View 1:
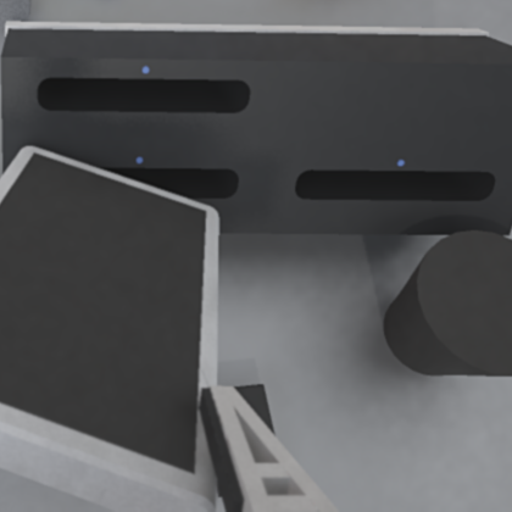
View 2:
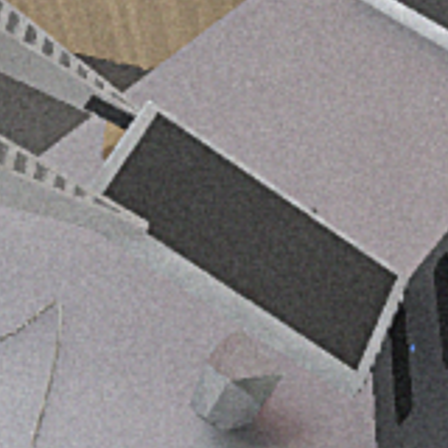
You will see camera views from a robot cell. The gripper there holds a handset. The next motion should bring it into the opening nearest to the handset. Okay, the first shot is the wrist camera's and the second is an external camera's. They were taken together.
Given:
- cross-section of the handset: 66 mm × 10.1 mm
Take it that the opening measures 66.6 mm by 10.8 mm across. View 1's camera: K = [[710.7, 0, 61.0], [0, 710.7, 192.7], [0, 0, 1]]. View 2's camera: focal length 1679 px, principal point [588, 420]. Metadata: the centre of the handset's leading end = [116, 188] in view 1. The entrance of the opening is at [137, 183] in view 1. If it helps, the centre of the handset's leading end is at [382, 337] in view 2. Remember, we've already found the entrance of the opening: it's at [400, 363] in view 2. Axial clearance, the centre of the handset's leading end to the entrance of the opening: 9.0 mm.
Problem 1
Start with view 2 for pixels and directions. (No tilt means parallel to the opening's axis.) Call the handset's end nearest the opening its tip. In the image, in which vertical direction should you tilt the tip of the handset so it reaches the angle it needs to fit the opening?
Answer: Up
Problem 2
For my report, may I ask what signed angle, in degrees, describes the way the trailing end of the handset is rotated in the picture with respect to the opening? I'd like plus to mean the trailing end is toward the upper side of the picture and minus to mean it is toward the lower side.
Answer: +6.4°
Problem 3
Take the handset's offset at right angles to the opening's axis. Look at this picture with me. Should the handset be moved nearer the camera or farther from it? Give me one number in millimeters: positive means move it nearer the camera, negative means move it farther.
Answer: +6 mm
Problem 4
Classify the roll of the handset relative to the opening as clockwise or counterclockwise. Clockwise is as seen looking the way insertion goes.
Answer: clockwise
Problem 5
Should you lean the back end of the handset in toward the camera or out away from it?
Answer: toward
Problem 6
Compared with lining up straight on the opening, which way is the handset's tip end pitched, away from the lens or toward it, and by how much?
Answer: Toward the lens, 10.7°
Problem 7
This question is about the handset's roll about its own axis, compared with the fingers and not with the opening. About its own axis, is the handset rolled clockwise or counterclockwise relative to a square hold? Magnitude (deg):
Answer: clockwise, 14.5°
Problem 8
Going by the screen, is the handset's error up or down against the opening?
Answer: The error is up on the screen.
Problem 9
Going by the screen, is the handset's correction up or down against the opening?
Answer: The correction is down on the screen.
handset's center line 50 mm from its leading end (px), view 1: [90, 267]
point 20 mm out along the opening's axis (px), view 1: [145, 209]
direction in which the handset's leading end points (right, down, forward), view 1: [0.20, -0.40, 0.89]
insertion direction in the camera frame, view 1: [-0.01, -0.41, 0.91]
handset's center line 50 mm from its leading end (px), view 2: [269, 261]
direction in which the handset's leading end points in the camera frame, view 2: [0.79, 0.54, 0.30]
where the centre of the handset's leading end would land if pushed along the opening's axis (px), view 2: [402, 347]
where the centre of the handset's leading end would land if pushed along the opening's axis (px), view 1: [114, 177]
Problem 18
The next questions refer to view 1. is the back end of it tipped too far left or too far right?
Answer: left
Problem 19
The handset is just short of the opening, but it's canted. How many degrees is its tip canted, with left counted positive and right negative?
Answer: -12.0°
